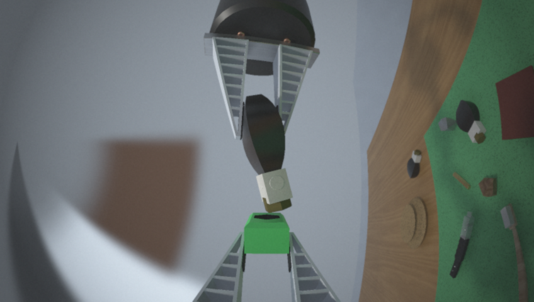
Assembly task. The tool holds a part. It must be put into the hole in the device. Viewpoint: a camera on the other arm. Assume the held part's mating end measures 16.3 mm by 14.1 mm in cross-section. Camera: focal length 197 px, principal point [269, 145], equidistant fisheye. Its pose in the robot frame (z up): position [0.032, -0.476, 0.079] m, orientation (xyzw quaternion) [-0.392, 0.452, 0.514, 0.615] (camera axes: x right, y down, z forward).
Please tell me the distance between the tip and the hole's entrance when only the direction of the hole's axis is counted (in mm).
4.2 mm
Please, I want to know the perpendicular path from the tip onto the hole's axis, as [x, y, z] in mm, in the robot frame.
[-0.4, -4.3, 5.9]
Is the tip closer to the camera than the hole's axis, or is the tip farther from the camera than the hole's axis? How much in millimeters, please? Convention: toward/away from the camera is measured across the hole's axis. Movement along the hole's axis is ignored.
Unclear from this view: somewhere between 2.0 mm closer and 11.0 mm farther. I'd look again from closer, or from another side.
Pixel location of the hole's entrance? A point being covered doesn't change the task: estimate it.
[266, 216]
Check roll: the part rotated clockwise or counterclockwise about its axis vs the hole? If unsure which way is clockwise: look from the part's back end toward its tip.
counterclockwise
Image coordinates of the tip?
[278, 209]
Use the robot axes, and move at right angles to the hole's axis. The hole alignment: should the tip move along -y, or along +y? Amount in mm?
-y, 4.3 mm
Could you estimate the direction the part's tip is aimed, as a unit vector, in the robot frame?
[-0.95, 0.08, -0.30]
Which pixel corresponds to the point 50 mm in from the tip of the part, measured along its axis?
[258, 127]
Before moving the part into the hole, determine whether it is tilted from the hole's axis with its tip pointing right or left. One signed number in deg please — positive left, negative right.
-14
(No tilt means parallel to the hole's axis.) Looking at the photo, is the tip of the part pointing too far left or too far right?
It's pointing too far right.
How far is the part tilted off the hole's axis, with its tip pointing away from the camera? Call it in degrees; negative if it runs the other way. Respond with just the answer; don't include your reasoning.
1
